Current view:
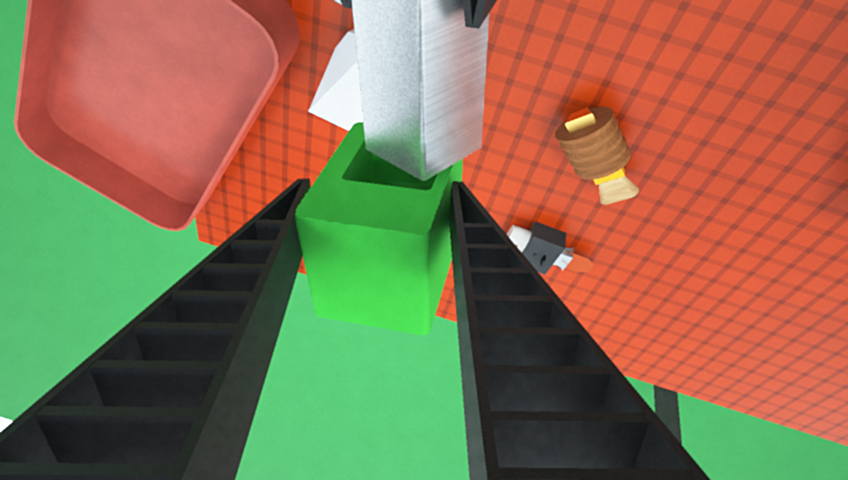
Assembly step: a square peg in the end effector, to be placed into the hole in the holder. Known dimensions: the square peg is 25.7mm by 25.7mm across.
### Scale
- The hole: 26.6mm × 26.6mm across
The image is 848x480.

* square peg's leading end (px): (423, 150)
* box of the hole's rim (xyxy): [340, 133, 449, 191]
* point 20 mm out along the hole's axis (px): (394, 98)
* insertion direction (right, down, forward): [0.01, 0.76, 0.65]
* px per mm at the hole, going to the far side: 1.8
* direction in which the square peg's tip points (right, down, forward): [0.01, 0.76, 0.65]
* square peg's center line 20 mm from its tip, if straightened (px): (422, 89)
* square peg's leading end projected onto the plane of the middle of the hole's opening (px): (423, 150)
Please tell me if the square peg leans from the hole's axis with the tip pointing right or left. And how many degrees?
0°
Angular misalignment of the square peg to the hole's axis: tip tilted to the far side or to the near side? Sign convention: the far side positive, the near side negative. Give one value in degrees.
0
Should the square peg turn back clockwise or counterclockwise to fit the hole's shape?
counterclockwise
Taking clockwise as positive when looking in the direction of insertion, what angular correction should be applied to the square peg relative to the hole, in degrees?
-31°
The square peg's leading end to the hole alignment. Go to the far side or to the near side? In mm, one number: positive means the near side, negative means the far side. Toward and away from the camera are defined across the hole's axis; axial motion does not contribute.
+4.8
